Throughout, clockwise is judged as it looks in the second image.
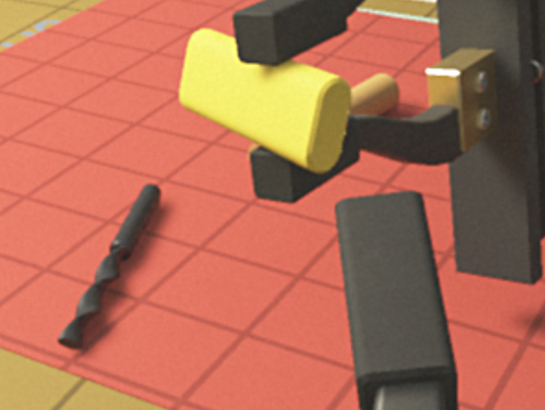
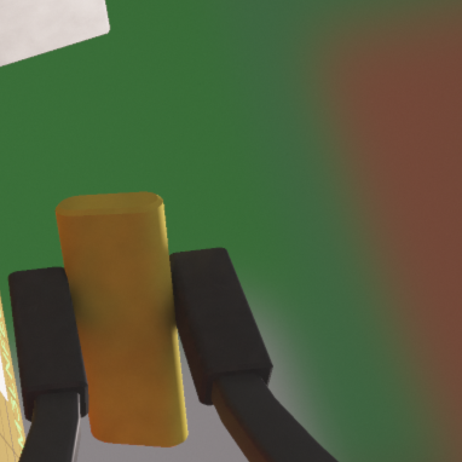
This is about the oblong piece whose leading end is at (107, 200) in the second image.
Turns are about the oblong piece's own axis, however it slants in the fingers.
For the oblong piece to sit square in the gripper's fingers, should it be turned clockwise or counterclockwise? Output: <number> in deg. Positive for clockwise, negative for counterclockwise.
-18.9
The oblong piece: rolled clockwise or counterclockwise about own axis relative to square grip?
Clockwise
